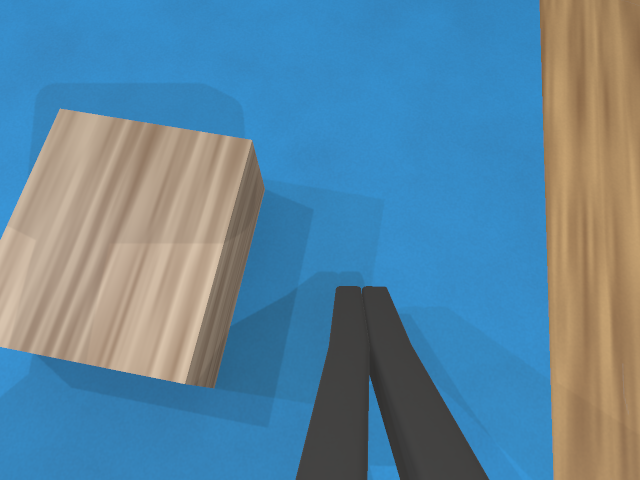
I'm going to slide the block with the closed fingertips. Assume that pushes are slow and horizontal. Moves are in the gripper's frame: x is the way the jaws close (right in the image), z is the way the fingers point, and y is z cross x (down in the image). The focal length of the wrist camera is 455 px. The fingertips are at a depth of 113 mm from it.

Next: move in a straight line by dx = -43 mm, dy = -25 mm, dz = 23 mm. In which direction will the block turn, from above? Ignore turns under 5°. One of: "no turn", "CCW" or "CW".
CCW
